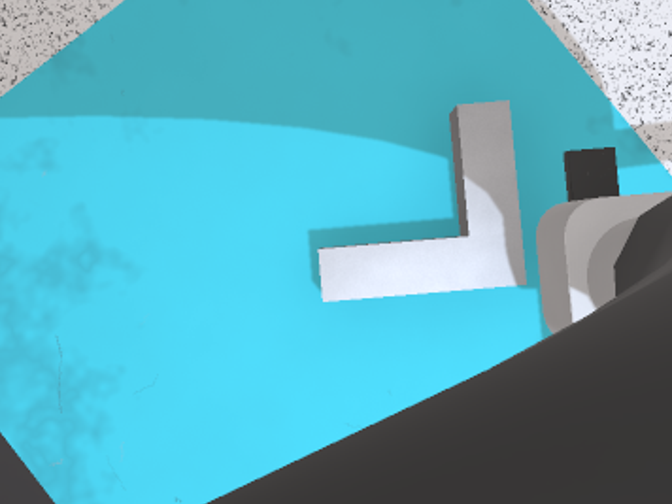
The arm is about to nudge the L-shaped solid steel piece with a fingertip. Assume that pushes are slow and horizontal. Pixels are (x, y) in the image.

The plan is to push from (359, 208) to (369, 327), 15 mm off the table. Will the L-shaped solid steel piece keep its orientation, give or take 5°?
No.
